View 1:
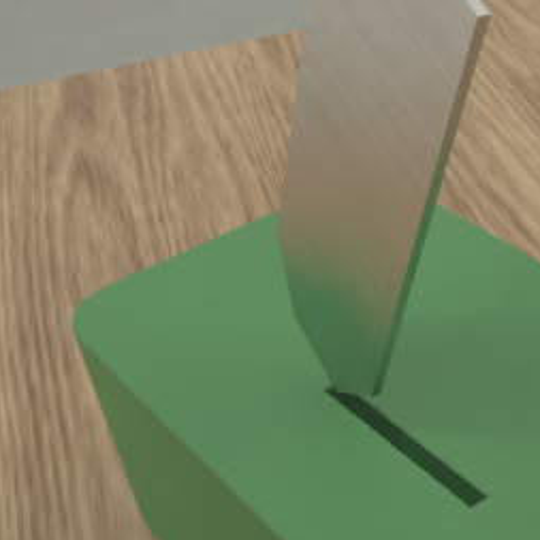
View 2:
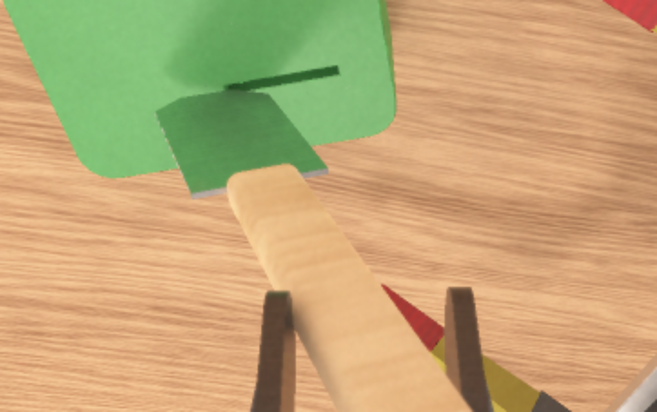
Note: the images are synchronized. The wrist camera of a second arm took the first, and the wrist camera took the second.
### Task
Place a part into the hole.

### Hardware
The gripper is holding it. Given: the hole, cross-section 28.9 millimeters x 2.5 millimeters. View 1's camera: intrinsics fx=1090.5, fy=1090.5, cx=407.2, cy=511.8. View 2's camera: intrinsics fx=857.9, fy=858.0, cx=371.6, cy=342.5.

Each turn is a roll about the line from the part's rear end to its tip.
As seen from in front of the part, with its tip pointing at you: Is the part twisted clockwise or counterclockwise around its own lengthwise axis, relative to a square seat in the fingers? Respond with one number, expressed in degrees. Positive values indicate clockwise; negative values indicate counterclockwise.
1.6

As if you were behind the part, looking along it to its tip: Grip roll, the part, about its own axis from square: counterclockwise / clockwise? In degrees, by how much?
counterclockwise, 1.6°

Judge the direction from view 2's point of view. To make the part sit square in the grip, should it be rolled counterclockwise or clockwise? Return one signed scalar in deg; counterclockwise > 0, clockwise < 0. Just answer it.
-1.6
